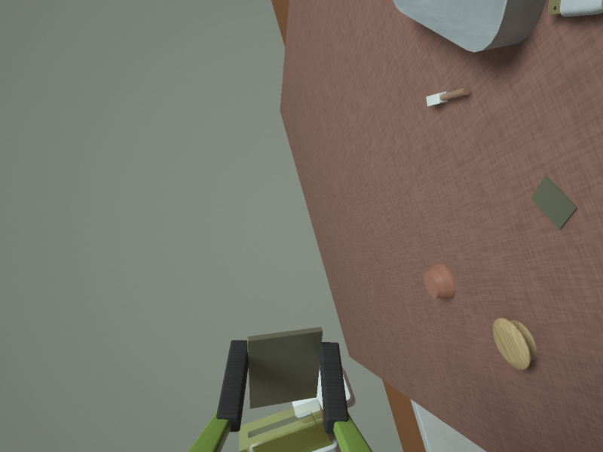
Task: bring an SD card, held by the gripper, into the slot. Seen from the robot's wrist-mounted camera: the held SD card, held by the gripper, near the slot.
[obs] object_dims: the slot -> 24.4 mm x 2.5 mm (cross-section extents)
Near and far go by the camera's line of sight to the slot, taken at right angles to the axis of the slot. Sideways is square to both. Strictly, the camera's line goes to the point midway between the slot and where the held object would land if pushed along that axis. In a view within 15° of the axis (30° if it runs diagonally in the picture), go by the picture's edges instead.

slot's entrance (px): (279, 424)
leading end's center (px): (283, 400)
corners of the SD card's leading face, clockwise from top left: (249, 404), (315, 392), (316, 397), (249, 409)
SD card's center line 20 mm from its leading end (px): (284, 360)
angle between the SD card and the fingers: 90 degrees
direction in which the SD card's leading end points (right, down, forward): [-0.04, 0.88, 0.47]
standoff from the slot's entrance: 9.2 mm
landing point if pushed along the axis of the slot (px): (291, 416)
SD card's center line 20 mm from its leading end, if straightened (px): (263, 363)

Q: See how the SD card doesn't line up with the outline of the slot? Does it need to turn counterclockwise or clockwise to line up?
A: clockwise

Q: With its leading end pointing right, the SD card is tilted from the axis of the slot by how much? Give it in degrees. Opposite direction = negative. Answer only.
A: -19

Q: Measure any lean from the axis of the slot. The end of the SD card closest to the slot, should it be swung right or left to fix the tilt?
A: It should be swung right.

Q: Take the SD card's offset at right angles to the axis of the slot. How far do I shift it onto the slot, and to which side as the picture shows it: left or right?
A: 5.1 mm to the left

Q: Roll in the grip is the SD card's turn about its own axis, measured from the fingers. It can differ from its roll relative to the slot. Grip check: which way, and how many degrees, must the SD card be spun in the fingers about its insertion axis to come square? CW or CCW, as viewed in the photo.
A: CW 12°
